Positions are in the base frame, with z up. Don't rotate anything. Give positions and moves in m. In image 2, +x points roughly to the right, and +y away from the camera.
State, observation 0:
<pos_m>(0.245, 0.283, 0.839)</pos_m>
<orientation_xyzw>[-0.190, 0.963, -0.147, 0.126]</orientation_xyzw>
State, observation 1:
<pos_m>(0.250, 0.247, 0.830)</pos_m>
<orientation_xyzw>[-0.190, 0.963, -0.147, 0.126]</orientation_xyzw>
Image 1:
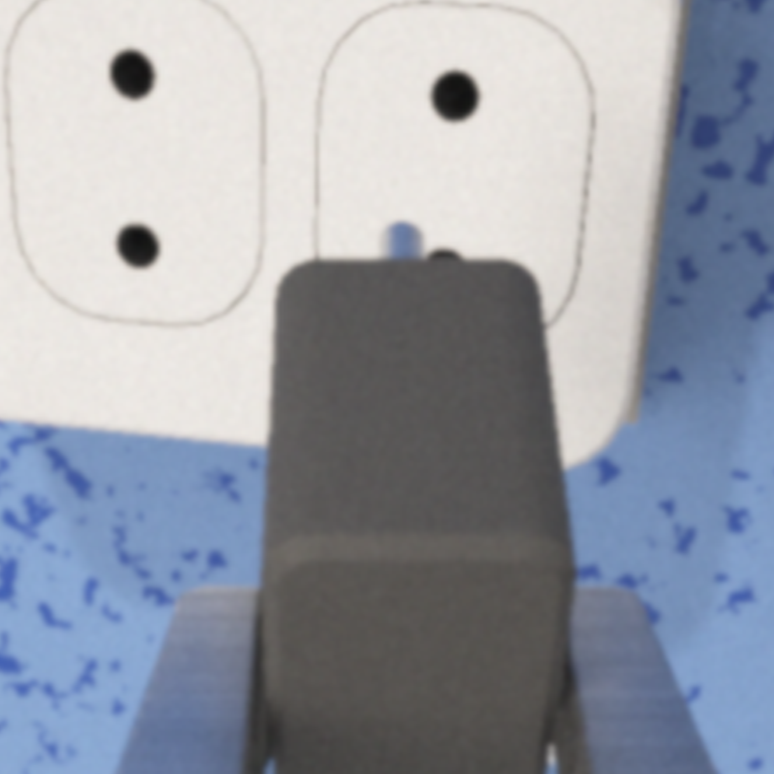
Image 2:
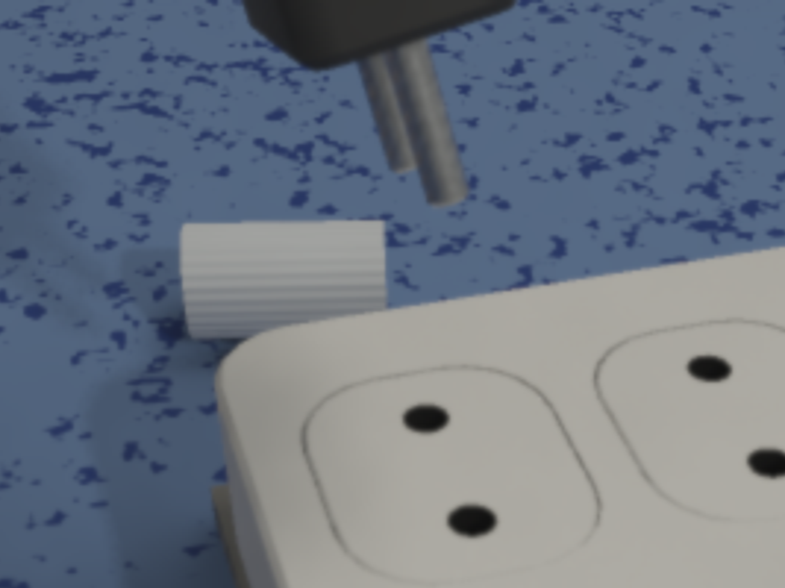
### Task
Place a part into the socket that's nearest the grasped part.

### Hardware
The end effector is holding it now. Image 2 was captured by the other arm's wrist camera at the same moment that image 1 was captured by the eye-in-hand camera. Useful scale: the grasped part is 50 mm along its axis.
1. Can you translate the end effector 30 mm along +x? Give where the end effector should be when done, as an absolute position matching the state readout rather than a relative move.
(0.280, 0.247, 0.830)
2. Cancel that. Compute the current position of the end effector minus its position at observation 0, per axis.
(0.005, -0.036, -0.009)
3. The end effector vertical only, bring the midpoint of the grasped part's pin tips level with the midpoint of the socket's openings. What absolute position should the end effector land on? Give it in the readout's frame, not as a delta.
(0.250, 0.247, 0.798)
